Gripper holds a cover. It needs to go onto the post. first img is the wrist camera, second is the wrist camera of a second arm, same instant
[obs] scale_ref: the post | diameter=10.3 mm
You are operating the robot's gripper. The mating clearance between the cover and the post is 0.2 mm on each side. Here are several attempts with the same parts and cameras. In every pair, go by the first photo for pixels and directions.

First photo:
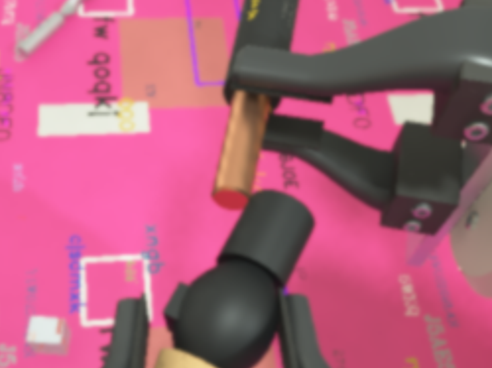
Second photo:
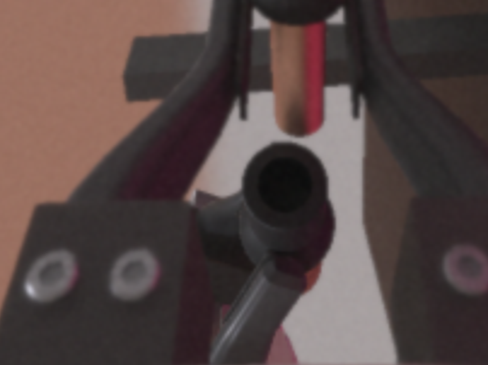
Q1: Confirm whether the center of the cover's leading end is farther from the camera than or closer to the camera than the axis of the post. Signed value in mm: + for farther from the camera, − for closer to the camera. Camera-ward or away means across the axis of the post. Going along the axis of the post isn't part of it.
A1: -3.4

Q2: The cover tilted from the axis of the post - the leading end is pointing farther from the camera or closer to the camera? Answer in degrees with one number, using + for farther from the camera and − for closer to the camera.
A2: -0.2
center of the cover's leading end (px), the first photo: (281, 212)
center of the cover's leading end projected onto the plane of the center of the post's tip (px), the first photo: (283, 201)
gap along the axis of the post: 3.3 mm

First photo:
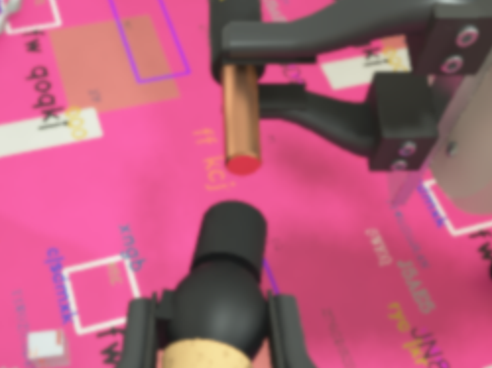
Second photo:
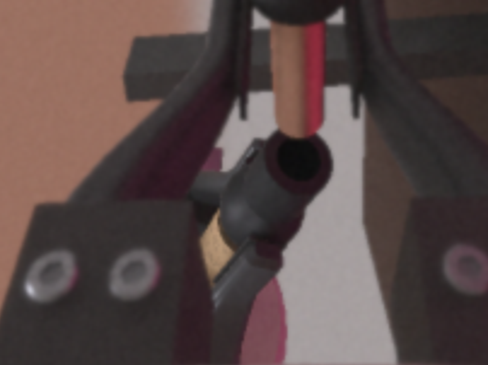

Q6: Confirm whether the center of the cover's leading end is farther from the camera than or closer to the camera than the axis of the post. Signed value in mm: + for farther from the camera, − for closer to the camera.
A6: -0.5

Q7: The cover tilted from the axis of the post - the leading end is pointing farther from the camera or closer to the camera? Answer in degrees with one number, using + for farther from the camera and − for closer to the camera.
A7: 19.2
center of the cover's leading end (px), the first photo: (234, 225)
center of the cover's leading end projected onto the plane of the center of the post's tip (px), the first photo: (231, 165)
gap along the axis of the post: 18.6 mm
